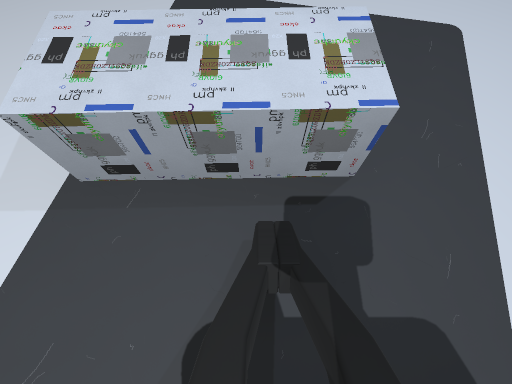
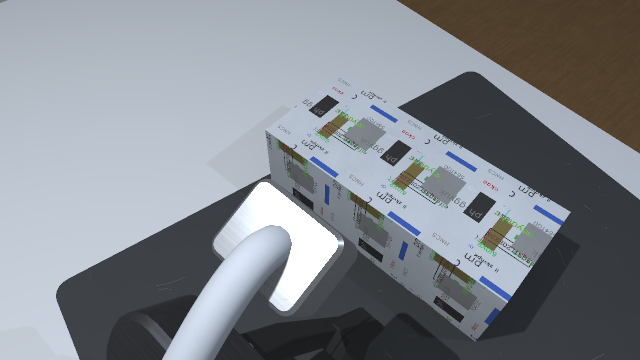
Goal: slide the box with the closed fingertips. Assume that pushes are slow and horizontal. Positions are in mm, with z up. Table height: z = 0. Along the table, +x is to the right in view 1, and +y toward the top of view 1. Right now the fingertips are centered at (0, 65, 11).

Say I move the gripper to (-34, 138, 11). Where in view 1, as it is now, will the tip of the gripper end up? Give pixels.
(223, 135)

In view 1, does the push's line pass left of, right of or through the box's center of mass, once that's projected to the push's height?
Through it

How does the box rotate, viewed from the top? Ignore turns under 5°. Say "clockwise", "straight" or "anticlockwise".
straight
